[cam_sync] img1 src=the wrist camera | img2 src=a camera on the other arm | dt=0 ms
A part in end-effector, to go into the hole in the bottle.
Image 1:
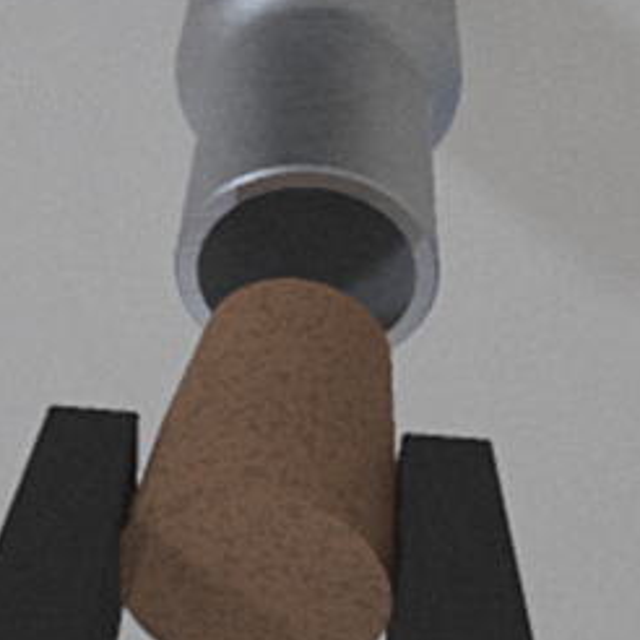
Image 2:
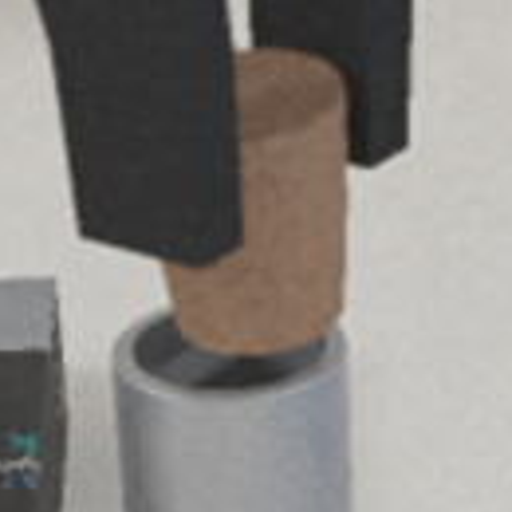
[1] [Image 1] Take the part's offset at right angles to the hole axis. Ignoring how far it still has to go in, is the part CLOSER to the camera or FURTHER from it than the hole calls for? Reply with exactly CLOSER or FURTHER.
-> FURTHER

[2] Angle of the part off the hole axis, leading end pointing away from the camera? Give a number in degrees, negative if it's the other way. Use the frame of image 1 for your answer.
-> 0.4

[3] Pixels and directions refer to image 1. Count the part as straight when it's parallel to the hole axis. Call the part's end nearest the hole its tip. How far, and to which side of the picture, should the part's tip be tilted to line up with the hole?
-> 5.5° to the left

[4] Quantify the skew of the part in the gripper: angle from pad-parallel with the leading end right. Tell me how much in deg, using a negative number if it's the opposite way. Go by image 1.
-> 5.5
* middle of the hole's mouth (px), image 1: [306, 275]
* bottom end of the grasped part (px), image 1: [297, 353]
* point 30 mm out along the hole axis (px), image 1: [290, 543]
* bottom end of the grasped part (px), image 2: [260, 311]
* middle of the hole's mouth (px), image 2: [229, 345]
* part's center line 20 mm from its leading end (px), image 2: [240, 142]
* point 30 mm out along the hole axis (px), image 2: [215, 84]
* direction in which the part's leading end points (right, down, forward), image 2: [0.07, 0.84, 0.53]
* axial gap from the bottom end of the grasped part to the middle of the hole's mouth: 5.4 mm
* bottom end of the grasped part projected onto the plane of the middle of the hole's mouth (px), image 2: [262, 356]
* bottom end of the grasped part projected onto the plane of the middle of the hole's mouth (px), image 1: [299, 312]

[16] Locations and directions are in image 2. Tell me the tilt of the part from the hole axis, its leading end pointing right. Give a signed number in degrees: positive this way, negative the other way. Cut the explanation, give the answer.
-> 3.6

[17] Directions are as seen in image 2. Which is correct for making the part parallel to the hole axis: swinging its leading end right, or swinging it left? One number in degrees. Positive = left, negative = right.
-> 3.6
